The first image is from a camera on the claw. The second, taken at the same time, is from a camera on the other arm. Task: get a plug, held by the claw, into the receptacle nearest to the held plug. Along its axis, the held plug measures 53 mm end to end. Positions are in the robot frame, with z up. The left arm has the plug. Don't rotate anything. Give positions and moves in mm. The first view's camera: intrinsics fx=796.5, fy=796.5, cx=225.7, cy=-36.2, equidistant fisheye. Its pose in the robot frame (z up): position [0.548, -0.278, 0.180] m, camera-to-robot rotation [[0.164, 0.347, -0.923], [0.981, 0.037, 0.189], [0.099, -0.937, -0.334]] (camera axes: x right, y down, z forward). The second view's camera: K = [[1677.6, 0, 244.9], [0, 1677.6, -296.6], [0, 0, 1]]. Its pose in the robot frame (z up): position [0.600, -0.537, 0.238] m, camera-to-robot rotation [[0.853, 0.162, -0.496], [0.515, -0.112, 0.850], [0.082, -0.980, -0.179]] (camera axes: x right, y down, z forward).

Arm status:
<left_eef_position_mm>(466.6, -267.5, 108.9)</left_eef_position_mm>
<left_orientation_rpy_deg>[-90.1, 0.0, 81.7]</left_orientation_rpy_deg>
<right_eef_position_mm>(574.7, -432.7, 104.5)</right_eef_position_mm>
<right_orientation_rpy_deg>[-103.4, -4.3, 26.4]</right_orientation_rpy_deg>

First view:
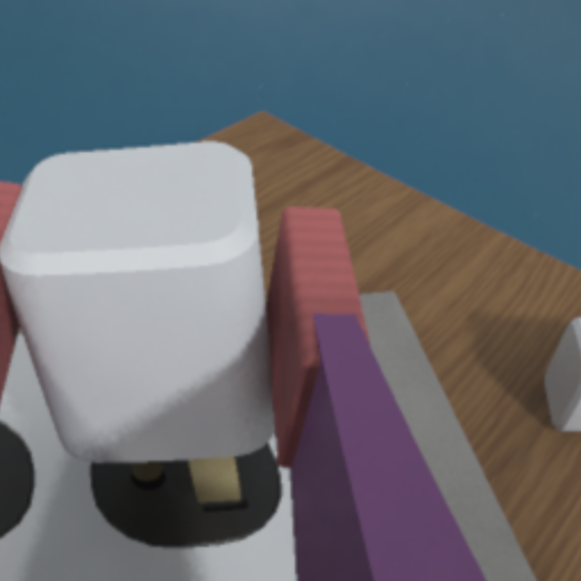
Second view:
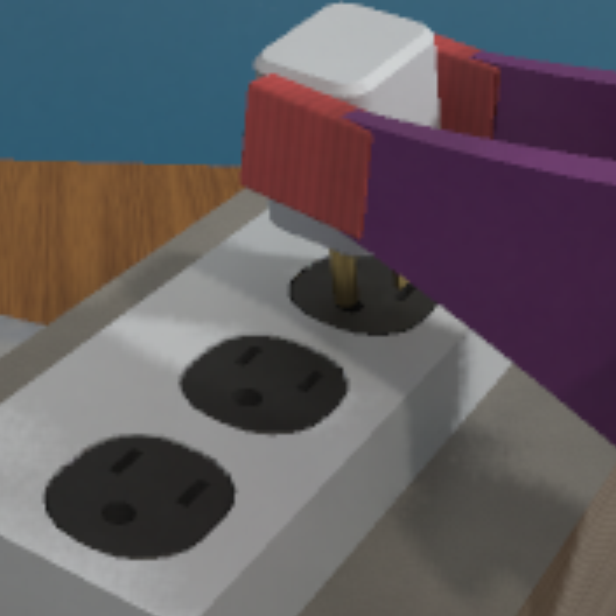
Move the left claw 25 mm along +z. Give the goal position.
(466.6, -267.5, 133.9)
